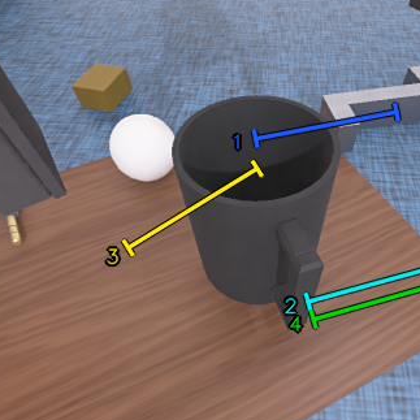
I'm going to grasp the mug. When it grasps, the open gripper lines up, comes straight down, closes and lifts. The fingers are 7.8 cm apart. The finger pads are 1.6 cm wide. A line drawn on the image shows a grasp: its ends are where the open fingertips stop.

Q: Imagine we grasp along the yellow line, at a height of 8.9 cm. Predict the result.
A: It's held firmly, and lifts cleanly.
